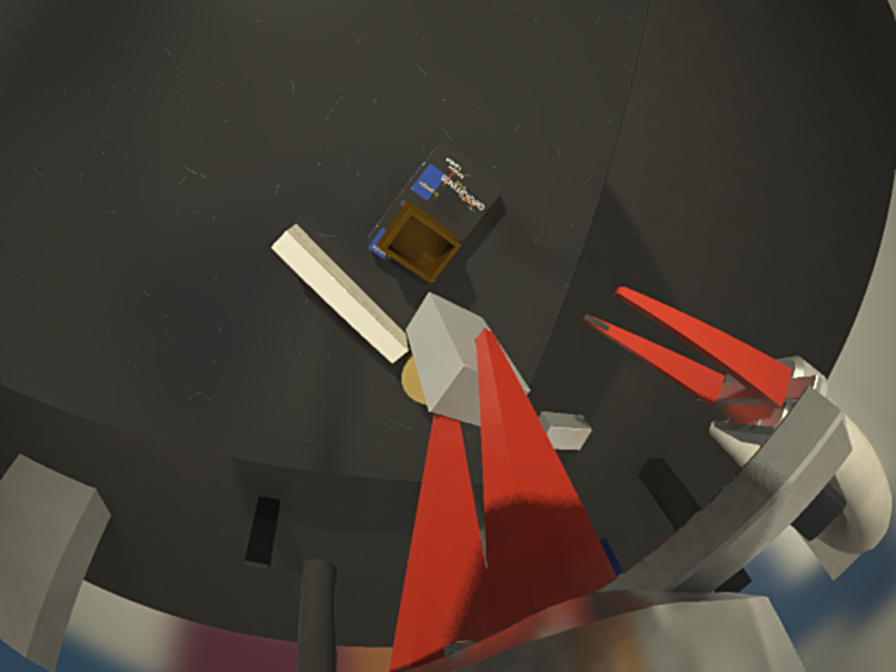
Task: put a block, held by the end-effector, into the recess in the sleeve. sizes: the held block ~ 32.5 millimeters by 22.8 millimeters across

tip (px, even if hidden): (444, 323)
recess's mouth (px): (421, 247)
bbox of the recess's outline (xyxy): [387, 215, 455, 277]
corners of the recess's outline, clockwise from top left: (411, 215), (455, 246), (430, 277), (387, 248)
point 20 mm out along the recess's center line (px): (424, 254)
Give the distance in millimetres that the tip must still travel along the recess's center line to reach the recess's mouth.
Unclear from nearly end-on: probably 78 to 106 mm. A look from the side would settle it.
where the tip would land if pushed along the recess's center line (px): (425, 270)
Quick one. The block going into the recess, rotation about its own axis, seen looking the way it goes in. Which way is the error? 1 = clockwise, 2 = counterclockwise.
2
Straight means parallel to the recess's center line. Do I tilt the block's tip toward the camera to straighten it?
No.
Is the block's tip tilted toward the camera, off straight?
Yes.
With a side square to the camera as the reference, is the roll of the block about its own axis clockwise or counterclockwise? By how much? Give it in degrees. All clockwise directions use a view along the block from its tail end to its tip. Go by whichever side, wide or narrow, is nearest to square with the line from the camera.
36 degrees counterclockwise
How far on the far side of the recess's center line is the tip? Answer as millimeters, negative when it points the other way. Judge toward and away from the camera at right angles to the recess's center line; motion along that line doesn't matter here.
17.6
